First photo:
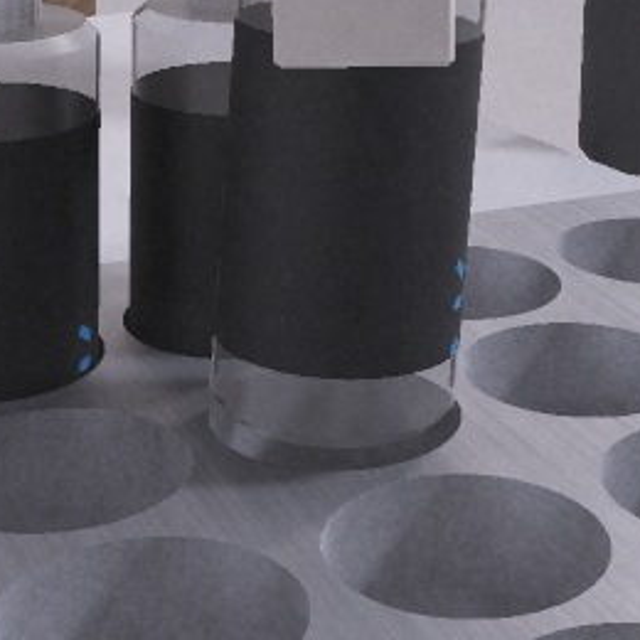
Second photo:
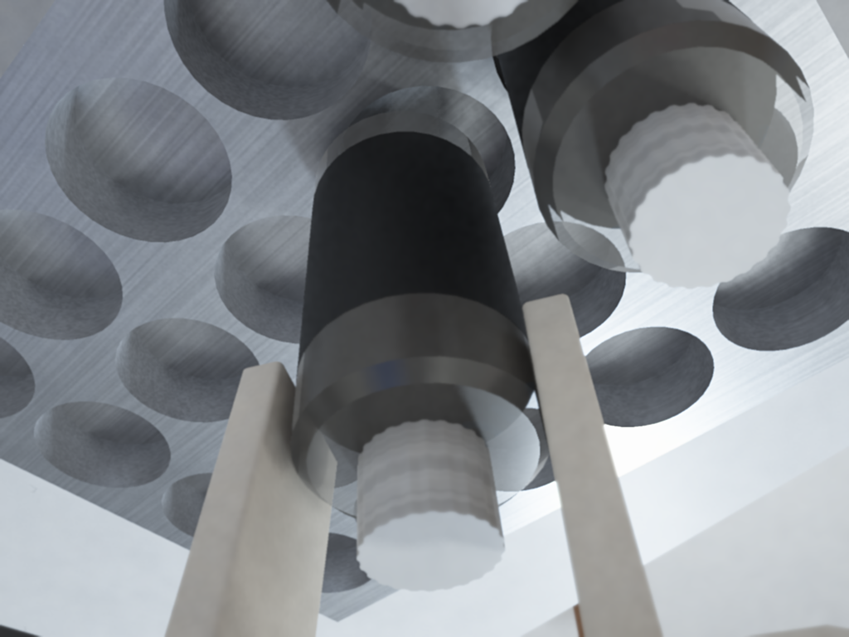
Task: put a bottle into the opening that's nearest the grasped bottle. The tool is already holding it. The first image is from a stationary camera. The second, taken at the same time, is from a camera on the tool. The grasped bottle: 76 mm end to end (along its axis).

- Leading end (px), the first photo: (332, 404)
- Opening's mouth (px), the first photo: (336, 413)
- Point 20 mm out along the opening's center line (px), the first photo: (340, 270)
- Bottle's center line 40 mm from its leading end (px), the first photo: (354, 106)
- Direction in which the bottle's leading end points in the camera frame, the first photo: [-0.08, 0.99, 0.11]
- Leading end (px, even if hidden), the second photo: (401, 187)
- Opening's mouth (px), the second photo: (426, 173)
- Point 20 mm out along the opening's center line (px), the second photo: (428, 230)
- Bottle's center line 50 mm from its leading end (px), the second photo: (417, 380)
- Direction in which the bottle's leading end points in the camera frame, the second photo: [-0.06, -0.66, 0.75]
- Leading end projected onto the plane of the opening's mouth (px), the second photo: (401, 178)
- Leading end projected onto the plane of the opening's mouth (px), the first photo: (331, 428)
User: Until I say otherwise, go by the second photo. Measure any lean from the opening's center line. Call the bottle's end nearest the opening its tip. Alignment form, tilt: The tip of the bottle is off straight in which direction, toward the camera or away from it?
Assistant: The tip is off straight by 2° toward the camera.
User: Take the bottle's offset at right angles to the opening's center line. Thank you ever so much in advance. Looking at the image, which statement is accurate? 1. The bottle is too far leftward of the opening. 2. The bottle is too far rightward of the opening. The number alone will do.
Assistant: 1
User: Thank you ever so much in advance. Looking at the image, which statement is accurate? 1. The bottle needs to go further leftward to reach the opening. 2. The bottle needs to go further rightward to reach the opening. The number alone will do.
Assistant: 2
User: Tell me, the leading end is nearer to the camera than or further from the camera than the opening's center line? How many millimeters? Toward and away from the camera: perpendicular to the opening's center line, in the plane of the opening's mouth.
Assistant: Further, 1 mm
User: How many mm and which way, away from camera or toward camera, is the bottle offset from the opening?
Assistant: 1 mm away from the camera.
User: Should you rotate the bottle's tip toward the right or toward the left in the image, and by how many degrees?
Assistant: Toward the right, 3°
